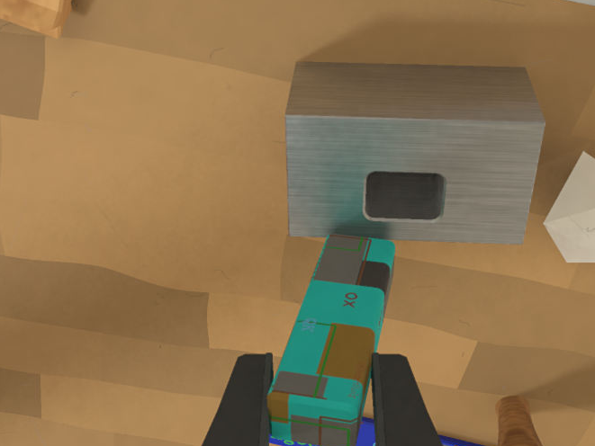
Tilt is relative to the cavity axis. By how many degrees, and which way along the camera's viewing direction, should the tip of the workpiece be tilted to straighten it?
4° toward the camera
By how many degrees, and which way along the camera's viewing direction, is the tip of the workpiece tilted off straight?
4° away from the camera
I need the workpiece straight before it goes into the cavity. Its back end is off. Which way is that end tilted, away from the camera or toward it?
Toward the camera.
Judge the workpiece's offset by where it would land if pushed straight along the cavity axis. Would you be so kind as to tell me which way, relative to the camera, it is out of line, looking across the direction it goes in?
Away from the camera
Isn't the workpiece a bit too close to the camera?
No
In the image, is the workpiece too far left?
Yes
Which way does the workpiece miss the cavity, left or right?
left
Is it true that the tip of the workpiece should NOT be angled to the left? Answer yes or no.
no
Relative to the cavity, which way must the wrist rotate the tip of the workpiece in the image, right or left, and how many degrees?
Left, 8 degrees
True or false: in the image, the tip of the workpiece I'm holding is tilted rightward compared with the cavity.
True
